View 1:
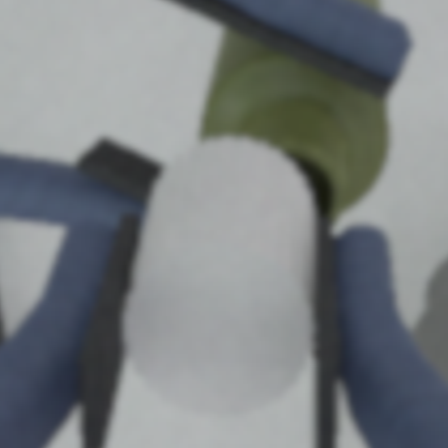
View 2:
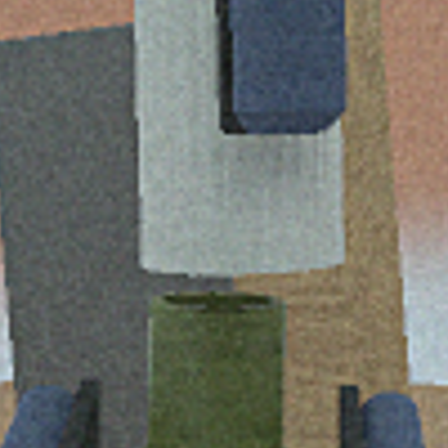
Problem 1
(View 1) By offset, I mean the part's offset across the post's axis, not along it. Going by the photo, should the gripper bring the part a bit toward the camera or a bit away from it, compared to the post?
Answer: A bit toward the camera, 1.0 mm.
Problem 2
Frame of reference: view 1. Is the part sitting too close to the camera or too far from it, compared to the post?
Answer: Too far
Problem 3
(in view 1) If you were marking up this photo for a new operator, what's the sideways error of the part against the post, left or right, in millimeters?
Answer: Left, 6.3 mm
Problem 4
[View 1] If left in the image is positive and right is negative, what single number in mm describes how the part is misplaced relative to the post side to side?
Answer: +6.3 mm
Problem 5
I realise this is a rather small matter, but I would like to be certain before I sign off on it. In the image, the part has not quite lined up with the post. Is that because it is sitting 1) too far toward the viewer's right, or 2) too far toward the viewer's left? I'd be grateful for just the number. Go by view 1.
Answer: 2
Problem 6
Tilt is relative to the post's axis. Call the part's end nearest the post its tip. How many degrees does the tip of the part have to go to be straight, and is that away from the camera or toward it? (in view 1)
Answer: 2°, toward the camera
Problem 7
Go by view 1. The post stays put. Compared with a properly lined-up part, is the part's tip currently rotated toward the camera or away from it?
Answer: The tip is rotated 2° away from the camera.
